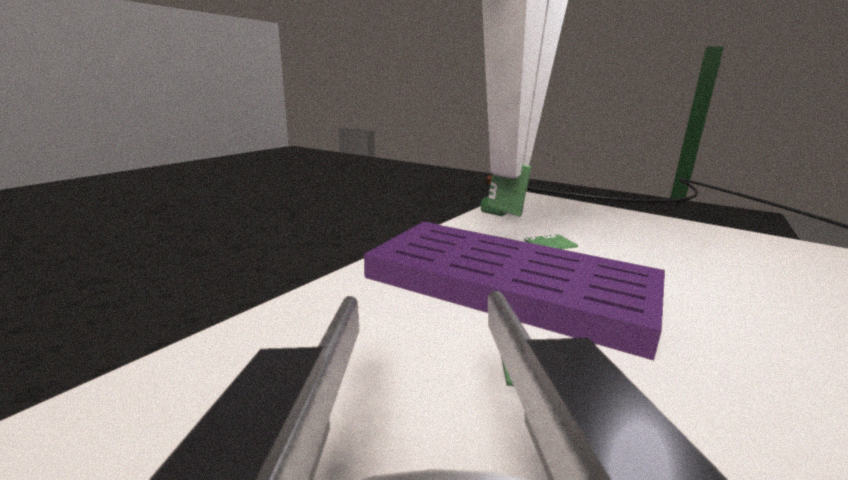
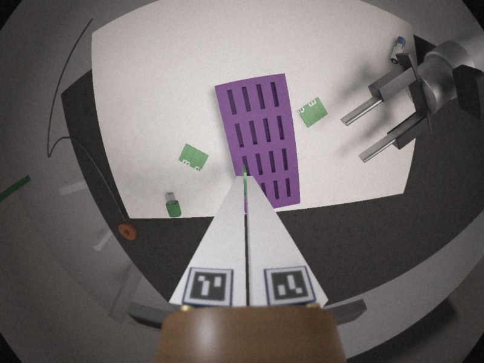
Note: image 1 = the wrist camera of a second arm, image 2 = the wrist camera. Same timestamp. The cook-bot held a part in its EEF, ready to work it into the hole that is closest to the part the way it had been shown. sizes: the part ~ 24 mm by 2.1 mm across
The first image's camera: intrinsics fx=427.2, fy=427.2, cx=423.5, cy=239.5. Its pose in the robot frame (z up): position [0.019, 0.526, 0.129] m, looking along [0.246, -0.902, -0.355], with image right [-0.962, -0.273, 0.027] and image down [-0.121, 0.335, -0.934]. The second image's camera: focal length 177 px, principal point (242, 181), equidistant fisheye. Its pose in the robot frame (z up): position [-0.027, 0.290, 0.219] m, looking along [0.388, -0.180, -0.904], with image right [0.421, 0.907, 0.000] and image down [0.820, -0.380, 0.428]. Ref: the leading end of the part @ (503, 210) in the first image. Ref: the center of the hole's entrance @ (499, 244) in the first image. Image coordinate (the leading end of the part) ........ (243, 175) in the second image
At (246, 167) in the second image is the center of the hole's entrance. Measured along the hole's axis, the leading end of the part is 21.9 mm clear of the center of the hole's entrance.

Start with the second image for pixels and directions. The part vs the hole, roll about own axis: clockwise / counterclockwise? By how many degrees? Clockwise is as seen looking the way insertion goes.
clockwise, 12°
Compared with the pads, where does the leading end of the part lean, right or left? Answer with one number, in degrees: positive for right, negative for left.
-2
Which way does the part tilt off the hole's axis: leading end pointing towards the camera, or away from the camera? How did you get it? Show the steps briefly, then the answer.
Leading end at (243, 175)
30 mm back along its center line: (245, 185)
If it were straight, that would be at (243, 188)
The difference has a component of 3.3 px towards the camera
At about 1.02 px/mm, that's 3.3 / 1.02 = 3.2 mm
Its back end leans asin(3.2 / 30) = 6° that way, so its leading end points away from the camera
Answer: away
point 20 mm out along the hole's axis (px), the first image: (501, 214)
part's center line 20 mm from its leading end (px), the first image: (509, 180)
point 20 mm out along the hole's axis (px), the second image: (246, 173)
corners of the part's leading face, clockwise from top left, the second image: (242, 163), (244, 163), (244, 186), (242, 186)
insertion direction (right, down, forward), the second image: [0.00, -0.43, 0.90]
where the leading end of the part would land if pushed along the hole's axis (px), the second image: (243, 167)
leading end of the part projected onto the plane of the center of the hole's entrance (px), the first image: (500, 242)
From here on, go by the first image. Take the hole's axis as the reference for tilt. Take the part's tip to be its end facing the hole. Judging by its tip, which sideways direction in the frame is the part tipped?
Left
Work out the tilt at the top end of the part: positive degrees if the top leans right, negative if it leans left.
+4°
